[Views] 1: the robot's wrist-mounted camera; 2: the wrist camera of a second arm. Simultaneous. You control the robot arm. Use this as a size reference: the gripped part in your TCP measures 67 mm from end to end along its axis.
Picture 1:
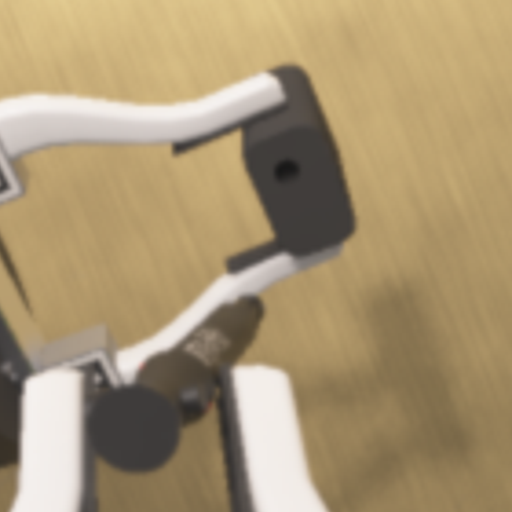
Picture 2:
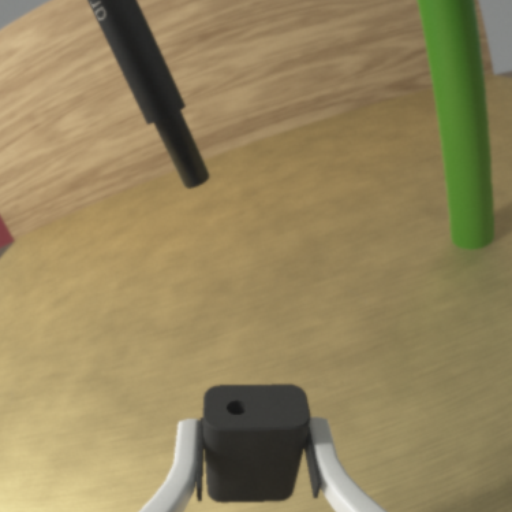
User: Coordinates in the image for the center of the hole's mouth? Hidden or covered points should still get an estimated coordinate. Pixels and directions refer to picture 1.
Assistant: (287, 172)
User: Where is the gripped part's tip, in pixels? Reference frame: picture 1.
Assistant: (249, 309)
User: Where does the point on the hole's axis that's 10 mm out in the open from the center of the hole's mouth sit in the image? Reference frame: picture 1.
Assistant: (289, 191)
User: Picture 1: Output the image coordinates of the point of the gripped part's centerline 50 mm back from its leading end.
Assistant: (174, 387)
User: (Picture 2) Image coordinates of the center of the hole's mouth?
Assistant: (236, 407)
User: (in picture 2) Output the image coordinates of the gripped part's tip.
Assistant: (197, 182)
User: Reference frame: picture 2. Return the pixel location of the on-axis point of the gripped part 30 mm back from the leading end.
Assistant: (128, 33)
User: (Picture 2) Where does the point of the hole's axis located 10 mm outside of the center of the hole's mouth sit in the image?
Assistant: (237, 383)
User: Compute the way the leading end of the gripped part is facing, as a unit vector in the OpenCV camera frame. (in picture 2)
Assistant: [0.38, 0.79, 0.49]
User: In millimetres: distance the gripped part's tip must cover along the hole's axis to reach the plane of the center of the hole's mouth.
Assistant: 66.9 mm
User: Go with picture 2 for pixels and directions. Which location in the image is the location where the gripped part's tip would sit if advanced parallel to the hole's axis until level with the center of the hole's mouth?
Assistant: (206, 425)
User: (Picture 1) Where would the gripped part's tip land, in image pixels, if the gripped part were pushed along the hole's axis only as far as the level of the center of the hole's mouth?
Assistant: (243, 149)
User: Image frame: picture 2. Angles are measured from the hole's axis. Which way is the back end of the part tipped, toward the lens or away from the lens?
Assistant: Toward the lens
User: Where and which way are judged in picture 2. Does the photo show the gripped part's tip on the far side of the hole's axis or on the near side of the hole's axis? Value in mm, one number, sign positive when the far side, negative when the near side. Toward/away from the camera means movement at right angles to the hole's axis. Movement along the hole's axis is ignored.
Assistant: -6.6
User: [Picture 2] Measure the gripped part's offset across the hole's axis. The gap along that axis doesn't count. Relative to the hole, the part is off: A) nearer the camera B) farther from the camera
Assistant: A
